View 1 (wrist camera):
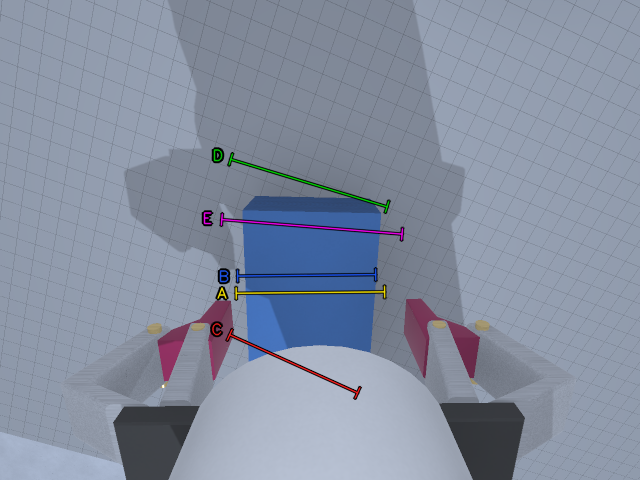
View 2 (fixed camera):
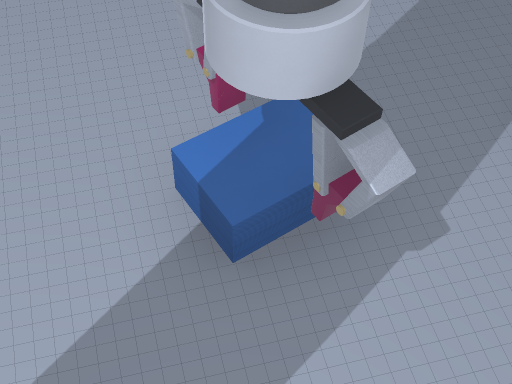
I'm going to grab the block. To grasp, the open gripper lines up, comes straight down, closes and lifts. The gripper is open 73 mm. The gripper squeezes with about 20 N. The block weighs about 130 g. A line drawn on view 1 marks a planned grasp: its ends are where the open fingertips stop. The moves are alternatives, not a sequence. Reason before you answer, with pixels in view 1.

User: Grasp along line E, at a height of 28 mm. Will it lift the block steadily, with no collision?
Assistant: Open fingertips: (221, 219) and (402, 234)
Way in: clear.
The fingers overlap it by 3 mm from their tips.
Width at the pads: 54 mm
Once gripped, the pads press on it head-on.
Weight: about 130 g
Center of mass: (310, 293), 36 mm horizontally from the middle of where it's gripped
The pads can hold that.
Answer: Yes.

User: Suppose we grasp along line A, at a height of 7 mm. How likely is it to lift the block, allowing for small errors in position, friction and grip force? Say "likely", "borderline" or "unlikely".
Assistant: Open fingertips: (236, 293) and (384, 291)
Way in: clear.
The fingers overlap it by 24 mm from their tips.
Width at the pads: 54 mm
Once gripped, the pads press on it head-on.
Weight: about 130 g
Center of mass: (310, 293), 3 mm horizontally from the middle of where it's gripped
The pads can hold that.
Answer: likely
